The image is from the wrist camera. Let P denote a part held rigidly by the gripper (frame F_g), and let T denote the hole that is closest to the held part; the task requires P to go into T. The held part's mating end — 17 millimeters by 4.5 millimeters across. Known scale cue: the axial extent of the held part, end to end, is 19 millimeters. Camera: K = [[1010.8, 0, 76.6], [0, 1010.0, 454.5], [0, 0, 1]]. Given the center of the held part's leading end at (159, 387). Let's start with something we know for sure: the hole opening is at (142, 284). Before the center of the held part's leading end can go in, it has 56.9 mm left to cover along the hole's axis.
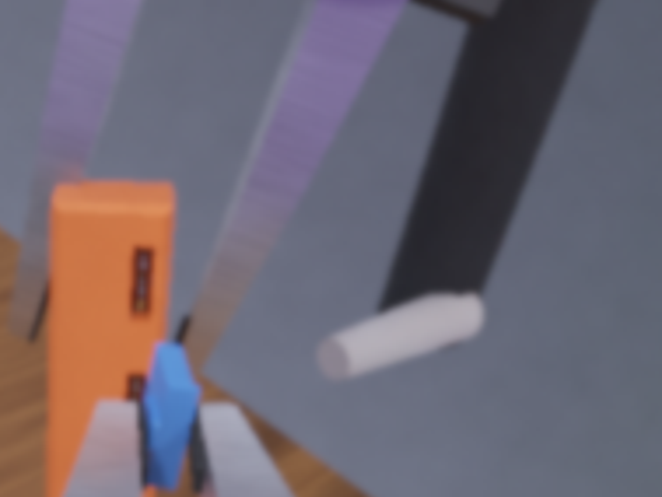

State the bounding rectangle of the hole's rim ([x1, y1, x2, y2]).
[128, 245, 155, 322]
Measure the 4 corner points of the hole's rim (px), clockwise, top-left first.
(132, 245), (155, 246), (151, 322), (128, 321)
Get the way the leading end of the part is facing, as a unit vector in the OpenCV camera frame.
[-0.04, -0.51, 0.86]
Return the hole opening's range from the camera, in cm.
23.3 cm
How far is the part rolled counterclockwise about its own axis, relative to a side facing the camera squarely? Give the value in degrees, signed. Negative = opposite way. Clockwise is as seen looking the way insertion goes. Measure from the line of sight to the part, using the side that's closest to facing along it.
-24
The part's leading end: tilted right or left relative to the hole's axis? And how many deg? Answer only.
6 deg left
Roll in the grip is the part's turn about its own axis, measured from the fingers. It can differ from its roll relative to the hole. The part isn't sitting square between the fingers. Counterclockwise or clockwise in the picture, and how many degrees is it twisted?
Clockwise, 8°
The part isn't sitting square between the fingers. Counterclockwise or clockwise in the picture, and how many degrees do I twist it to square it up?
Counterclockwise, 8°
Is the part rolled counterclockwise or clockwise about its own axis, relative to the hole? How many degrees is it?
8 deg clockwise
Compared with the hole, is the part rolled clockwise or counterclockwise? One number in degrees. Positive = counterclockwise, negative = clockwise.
-8
